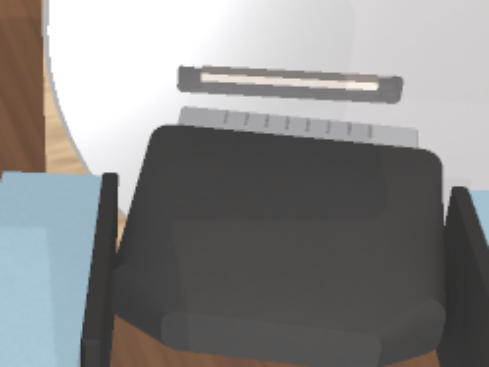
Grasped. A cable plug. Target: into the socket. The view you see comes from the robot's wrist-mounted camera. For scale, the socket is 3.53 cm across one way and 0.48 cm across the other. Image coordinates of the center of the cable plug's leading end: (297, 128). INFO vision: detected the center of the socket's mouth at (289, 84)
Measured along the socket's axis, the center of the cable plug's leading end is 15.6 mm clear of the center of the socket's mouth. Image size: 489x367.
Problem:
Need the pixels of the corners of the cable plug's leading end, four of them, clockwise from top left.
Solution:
(181, 104), (419, 127), (414, 152), (180, 129)

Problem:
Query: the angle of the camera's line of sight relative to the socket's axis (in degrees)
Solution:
26.5

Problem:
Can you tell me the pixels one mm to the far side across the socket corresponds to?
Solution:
5.8

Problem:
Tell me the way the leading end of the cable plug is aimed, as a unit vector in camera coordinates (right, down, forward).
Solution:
[0.18, -0.67, 0.73]

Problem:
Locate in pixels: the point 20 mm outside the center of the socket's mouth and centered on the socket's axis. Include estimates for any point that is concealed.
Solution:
(290, 146)

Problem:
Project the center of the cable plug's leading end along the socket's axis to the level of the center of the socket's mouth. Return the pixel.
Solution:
(295, 80)

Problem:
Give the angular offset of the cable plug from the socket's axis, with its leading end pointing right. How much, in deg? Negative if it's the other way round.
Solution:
5.1

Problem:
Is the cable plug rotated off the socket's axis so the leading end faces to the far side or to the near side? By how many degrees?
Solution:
3.7° to the near side

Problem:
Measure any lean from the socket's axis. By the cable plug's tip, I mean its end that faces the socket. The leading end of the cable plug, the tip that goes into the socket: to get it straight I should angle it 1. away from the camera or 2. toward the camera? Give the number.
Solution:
1
